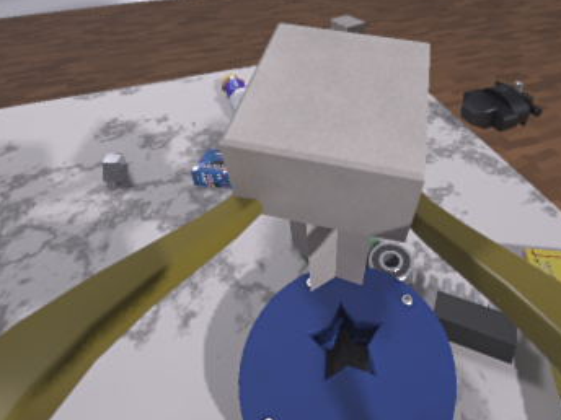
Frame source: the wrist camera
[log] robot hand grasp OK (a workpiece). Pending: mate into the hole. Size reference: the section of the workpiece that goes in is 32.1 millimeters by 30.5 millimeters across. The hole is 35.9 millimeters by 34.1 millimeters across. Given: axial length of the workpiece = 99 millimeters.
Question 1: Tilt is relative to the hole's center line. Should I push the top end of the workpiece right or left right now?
Left

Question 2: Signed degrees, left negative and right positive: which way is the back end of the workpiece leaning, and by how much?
+3°

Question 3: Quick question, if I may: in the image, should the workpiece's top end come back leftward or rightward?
It should come back 3° leftward.

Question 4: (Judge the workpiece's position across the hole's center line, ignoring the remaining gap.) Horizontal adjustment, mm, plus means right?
3 mm

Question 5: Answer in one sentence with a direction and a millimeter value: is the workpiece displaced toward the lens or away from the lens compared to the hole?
It is displaced 2 mm toward the lens.

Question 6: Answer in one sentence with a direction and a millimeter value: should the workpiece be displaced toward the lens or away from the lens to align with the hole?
It should be displaced 2 mm away from the lens.

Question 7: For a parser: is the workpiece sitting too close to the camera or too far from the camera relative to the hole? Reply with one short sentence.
It is too close to the camera.

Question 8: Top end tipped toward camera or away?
toward
